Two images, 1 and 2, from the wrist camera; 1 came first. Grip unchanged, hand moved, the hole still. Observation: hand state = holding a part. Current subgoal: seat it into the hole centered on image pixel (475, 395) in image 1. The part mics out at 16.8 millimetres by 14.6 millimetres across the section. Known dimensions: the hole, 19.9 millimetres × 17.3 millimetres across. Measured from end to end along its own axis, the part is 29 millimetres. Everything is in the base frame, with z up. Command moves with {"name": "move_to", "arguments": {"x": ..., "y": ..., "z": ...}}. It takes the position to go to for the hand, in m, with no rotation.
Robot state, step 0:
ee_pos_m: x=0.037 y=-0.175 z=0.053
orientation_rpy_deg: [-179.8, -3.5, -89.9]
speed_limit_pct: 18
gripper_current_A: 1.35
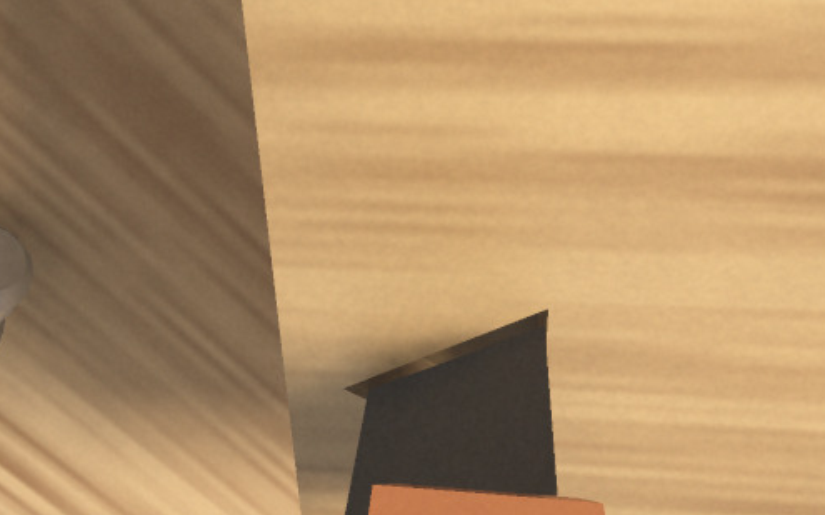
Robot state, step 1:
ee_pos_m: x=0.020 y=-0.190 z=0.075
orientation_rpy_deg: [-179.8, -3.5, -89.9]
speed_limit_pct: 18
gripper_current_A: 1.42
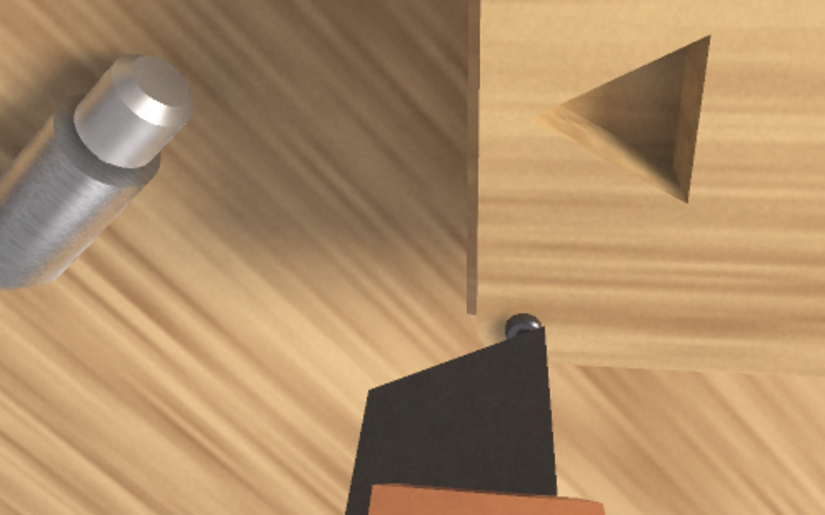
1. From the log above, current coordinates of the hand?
x=0.020 y=-0.190 z=0.075
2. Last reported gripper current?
1.42 A
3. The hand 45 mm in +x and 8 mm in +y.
{"name": "move_to", "arguments": {"x": 0.065, "y": -0.182, "z": 0.075}}
